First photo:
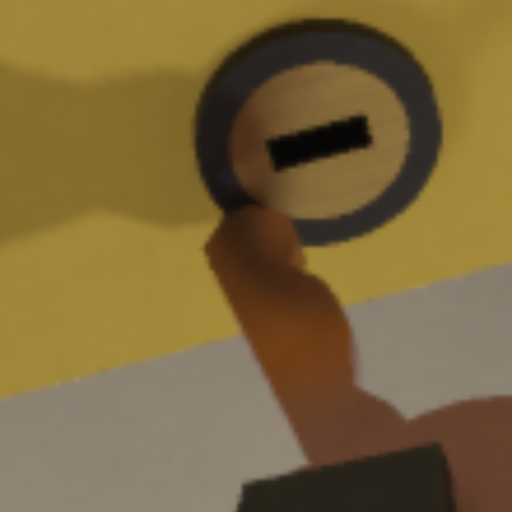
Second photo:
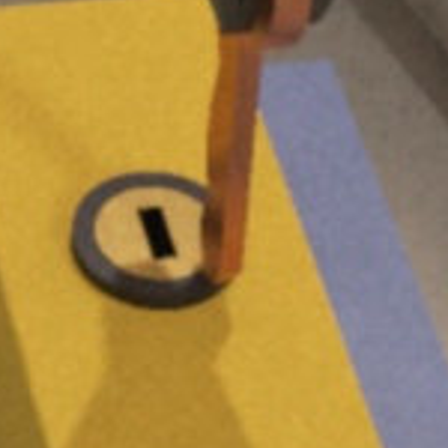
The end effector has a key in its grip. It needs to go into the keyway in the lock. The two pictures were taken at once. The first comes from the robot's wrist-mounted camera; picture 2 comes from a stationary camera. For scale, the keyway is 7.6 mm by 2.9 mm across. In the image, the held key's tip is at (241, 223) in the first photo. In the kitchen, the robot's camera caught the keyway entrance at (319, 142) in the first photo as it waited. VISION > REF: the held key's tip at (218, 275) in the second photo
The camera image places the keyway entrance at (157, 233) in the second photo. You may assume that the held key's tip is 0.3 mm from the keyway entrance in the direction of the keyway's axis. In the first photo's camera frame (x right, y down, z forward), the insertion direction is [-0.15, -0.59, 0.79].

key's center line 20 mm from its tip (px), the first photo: (318, 366)
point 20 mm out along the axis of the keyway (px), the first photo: (358, 297)
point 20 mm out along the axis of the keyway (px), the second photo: (177, 90)
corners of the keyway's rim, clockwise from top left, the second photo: (135, 208), (161, 205), (179, 257), (152, 260)
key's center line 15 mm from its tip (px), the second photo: (228, 155)
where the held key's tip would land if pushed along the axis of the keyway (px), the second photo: (217, 278)
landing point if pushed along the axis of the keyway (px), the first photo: (241, 220)
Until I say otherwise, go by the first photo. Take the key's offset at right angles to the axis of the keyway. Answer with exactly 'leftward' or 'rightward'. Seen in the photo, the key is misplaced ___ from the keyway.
leftward
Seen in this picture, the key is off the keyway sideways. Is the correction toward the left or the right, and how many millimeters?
Toward the right, 6.9 mm
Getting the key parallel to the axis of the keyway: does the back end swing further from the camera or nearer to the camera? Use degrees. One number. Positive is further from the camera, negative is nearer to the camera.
1
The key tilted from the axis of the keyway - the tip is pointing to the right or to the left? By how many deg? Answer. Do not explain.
10° left
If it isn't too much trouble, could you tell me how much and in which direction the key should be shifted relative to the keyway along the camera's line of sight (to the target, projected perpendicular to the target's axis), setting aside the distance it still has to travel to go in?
5.2 mm toward the camera
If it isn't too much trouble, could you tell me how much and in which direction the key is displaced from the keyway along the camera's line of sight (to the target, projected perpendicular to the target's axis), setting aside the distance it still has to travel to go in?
5.2 mm away from the camera
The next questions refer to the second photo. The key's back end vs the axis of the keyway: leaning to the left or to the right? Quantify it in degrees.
4° left
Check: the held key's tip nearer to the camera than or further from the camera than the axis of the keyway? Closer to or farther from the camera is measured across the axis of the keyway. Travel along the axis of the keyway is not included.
nearer
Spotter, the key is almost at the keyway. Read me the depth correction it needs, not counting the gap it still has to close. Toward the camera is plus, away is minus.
-5.0 mm
